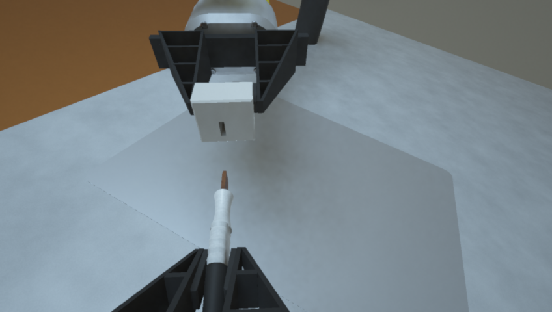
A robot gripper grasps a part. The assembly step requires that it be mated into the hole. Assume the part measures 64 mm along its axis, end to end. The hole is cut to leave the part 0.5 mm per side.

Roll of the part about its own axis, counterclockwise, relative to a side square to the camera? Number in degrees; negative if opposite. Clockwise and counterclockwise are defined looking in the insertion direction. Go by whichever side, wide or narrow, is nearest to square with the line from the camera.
10
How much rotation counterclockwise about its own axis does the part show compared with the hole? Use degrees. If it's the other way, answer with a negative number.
0
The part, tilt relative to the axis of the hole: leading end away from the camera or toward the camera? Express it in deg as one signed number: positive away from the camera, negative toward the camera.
0
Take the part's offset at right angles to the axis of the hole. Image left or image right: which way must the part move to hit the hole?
Image left
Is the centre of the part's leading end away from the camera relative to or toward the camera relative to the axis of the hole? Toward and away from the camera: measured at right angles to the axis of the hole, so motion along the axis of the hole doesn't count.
away
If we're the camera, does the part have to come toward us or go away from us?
toward us
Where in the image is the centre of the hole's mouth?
(222, 129)
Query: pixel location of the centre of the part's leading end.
(225, 175)
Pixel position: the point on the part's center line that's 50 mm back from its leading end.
(216, 295)
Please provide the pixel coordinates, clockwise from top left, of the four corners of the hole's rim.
(218, 122), (223, 121), (226, 136), (221, 136)
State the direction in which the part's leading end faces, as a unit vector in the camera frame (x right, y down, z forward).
[-0.07, -0.73, 0.68]
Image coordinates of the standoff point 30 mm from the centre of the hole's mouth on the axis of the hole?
(217, 173)
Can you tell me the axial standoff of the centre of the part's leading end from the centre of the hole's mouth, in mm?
29.2 mm
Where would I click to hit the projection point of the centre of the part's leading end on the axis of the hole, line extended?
(217, 172)
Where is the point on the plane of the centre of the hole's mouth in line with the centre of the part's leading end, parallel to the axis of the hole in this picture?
(229, 132)
